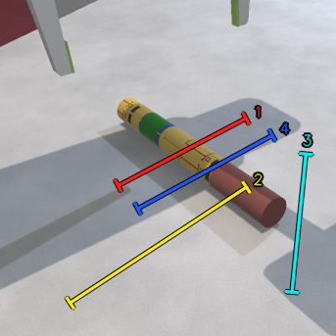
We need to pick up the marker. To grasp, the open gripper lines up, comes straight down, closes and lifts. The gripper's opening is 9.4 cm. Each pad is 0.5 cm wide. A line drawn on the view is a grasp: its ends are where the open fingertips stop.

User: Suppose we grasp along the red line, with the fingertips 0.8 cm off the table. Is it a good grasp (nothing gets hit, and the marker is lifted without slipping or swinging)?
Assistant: Yes.
